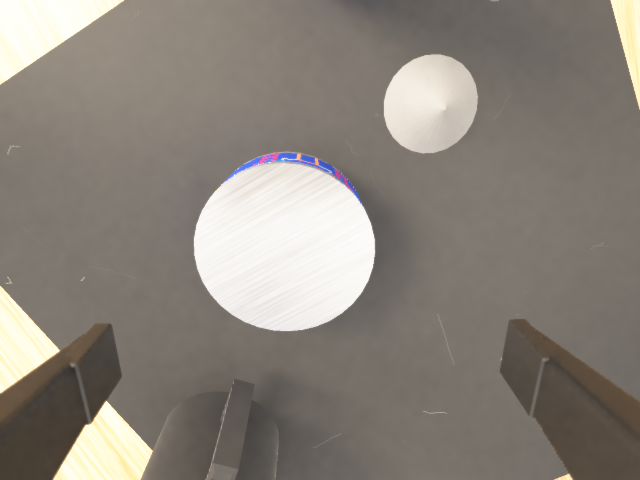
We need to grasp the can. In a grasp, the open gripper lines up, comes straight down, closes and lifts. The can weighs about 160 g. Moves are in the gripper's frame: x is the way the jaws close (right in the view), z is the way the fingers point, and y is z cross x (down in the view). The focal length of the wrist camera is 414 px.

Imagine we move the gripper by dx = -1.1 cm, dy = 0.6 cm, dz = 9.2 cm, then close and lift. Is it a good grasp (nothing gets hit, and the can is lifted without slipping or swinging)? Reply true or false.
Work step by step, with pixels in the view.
Open fingertips: (178, 250) and (399, 248)
Their height above the table: 2.4 cm
Way in: clear.
The fingers overlap it by 1.1 cm from their tips.
Width at the pads: 8.4 cm
Once gripped, the pads press on it head-on.
Weight: about 160 g
Center of mass: (287, 240), 0.3 cm horizontally from the middle of where it's gripped
The pads can hold that.
Answer: true

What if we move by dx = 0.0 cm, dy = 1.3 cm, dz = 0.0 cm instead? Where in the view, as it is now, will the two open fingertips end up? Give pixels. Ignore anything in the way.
(125, 388) and (496, 383)

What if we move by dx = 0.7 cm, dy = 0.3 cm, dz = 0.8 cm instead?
(155, 342) and (512, 338)
